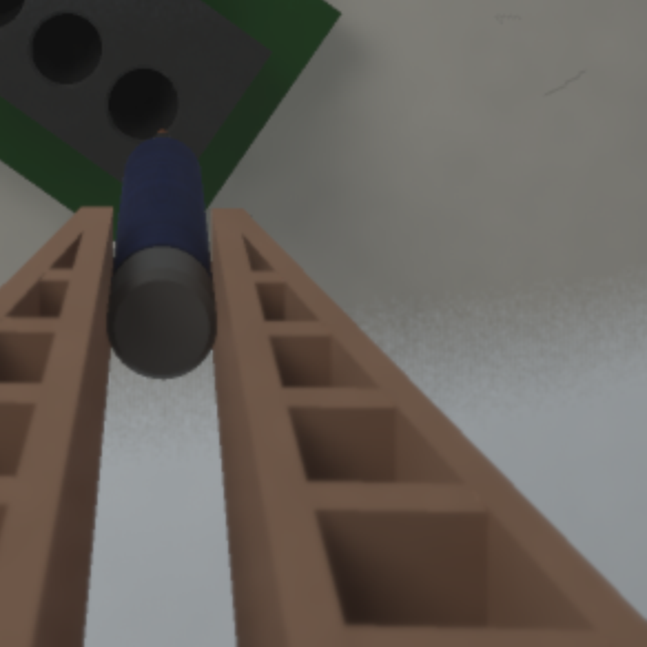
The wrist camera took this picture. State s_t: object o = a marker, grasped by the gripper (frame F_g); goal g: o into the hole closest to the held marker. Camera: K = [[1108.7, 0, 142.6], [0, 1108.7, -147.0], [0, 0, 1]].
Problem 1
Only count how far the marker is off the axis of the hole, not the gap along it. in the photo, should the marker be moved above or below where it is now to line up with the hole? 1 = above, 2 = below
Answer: 1
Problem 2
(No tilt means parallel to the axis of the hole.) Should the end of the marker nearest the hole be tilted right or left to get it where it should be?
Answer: left
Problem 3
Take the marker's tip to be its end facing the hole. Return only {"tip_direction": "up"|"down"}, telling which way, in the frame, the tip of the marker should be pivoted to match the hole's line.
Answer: {"tip_direction": "down"}
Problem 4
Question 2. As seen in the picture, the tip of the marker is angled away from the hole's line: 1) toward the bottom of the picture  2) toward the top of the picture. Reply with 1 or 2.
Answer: 2
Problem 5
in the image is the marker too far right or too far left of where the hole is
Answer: too far right
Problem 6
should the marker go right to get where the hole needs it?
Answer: no
